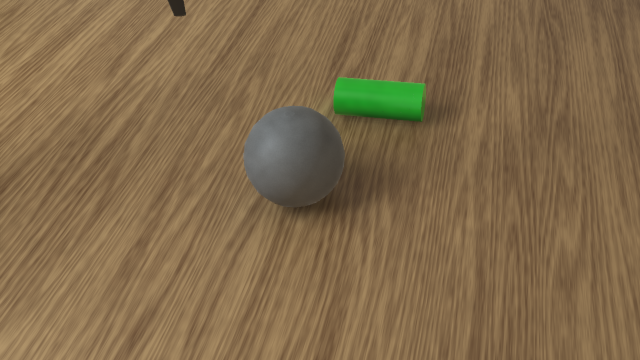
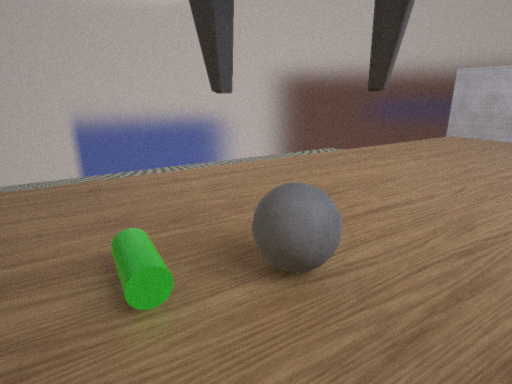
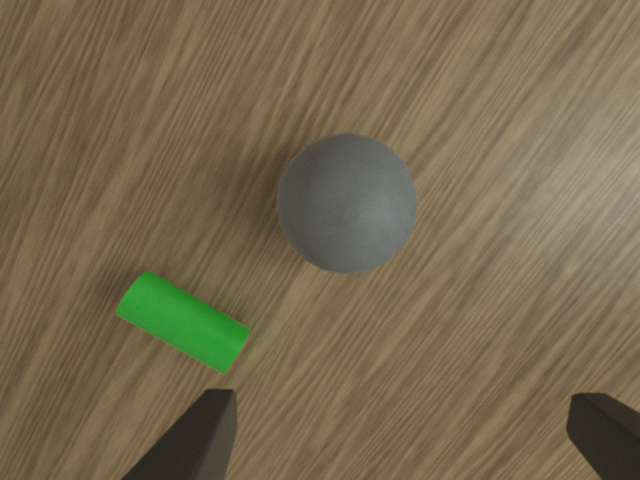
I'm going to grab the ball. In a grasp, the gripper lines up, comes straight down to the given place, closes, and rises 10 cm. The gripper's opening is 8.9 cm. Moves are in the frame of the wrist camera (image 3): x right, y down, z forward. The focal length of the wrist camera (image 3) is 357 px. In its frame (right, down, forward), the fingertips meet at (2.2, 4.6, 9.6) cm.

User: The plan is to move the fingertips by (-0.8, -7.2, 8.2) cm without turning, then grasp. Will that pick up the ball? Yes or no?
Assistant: Yes

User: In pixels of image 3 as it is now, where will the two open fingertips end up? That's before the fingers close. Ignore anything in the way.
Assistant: (259, 186) and (437, 188)

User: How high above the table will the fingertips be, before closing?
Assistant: 4.3 cm

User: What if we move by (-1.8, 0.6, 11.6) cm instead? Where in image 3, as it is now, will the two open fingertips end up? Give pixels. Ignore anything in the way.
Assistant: (251, 327) and (401, 328)

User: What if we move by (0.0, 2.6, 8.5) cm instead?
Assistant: (276, 381) and (451, 383)

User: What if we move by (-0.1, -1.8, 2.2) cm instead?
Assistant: (249, 322) and (519, 324)
